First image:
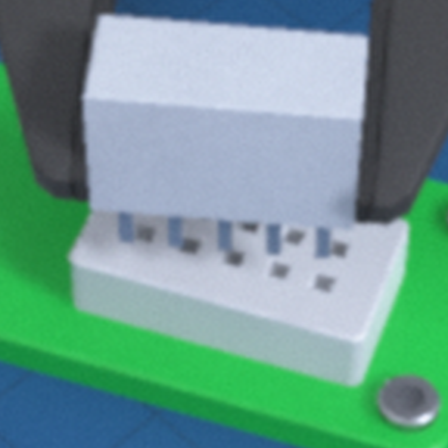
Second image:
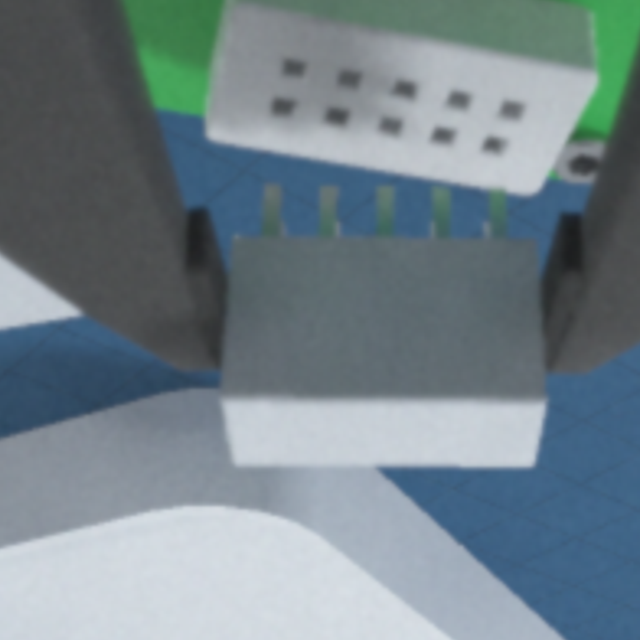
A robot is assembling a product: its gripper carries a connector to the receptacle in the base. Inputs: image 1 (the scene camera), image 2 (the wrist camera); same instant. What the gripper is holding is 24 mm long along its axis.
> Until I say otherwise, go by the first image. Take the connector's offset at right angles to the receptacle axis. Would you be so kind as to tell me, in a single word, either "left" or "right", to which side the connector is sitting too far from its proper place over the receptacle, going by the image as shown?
left

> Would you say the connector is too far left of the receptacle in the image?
Yes

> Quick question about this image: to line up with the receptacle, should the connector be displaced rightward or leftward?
It should be displaced rightward.

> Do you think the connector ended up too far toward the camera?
Yes

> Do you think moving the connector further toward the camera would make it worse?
Yes

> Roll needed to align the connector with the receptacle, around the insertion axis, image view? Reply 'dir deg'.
cw 14

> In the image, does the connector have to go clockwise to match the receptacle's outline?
Yes.

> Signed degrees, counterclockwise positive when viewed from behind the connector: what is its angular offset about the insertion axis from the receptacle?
+14
